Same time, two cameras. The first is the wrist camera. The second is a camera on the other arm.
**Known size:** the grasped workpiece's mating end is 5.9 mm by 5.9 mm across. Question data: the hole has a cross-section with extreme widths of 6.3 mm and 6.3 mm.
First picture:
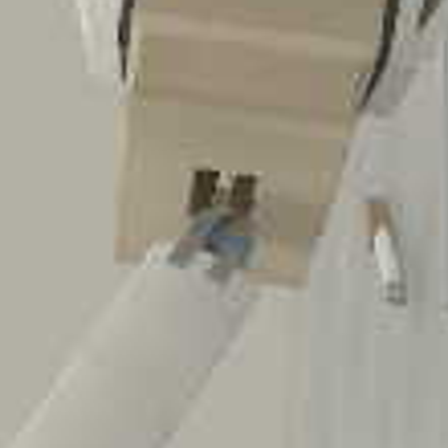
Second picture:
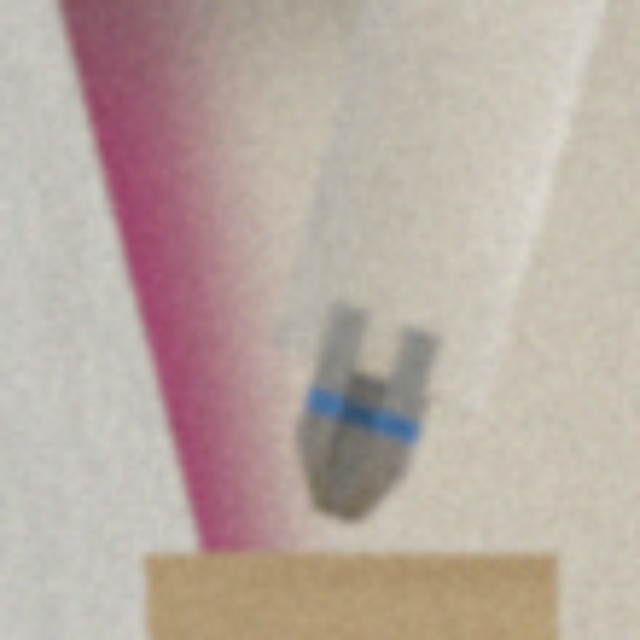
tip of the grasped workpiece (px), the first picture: (238, 223)
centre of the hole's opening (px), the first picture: (222, 199)
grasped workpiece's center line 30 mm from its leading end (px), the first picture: (98, 430)
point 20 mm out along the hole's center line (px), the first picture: (195, 354)
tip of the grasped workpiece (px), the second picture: (336, 518)
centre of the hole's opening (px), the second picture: (370, 555)
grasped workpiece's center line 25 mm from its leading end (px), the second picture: (471, 50)
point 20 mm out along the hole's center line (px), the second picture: (362, 168)
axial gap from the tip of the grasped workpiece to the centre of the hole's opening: 2 mm
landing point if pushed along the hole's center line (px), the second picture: (337, 555)
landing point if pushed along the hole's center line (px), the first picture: (240, 208)
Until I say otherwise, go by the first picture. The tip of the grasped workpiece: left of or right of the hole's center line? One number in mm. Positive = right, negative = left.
2
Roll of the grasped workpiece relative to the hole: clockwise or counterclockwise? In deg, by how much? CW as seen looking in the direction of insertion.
0 deg
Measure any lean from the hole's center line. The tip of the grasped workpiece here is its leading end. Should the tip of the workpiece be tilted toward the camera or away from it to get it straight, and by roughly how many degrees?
Toward the camera, 2°
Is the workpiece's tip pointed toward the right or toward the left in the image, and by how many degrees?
Toward the right, 18°
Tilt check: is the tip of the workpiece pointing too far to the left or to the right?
right
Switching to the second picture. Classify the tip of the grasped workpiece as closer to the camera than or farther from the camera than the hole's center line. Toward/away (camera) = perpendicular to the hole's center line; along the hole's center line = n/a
farther
